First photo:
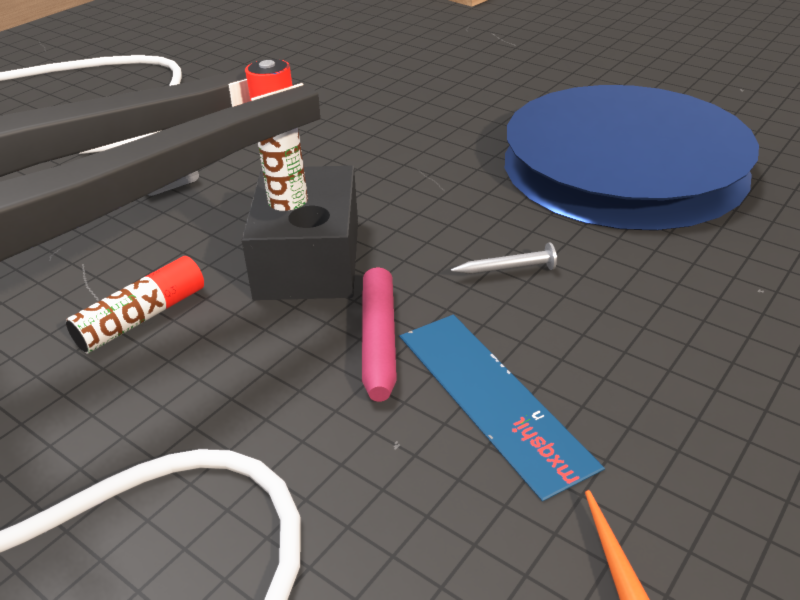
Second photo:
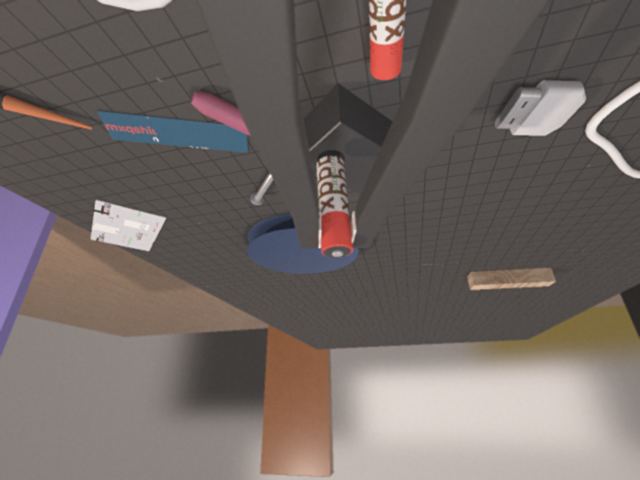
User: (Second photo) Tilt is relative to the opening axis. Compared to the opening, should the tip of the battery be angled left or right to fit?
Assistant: Right.
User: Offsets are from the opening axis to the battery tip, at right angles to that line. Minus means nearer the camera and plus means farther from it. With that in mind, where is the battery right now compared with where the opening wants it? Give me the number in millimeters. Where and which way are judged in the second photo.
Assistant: -8.5 mm
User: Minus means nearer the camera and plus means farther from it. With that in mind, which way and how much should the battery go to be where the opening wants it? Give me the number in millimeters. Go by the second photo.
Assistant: +8.5 mm
